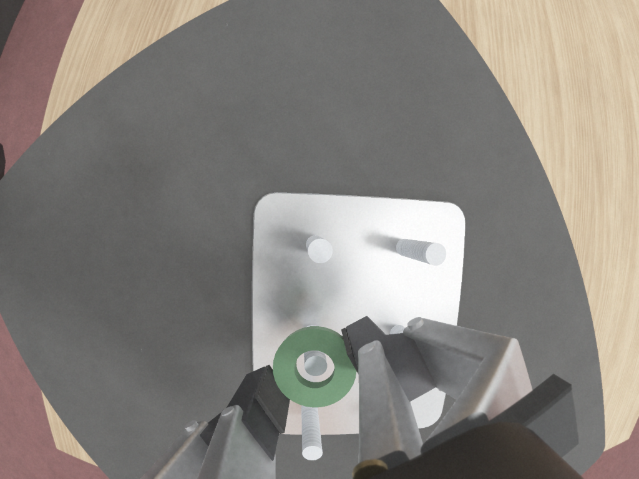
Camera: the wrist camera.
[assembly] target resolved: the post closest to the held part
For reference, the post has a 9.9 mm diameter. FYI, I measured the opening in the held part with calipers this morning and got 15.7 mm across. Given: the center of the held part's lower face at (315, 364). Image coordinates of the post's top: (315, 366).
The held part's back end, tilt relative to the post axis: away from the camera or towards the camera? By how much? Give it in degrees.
10 degrees towards
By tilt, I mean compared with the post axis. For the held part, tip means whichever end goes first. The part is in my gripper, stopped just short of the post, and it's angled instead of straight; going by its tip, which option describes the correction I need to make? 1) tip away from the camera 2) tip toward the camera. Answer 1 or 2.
2
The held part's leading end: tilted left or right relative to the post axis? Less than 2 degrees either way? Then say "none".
Right
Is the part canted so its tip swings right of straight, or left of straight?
Right
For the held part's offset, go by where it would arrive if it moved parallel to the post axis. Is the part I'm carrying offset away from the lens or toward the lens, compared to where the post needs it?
It's offset toward the lens.
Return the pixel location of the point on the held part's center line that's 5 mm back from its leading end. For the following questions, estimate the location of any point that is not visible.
(314, 367)
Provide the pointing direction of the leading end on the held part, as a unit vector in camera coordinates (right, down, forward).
[0.05, 0.12, 0.99]
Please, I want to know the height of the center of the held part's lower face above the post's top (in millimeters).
5.6
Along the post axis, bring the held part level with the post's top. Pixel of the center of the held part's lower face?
(314, 359)
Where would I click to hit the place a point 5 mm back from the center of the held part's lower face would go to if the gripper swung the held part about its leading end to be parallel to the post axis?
(316, 369)
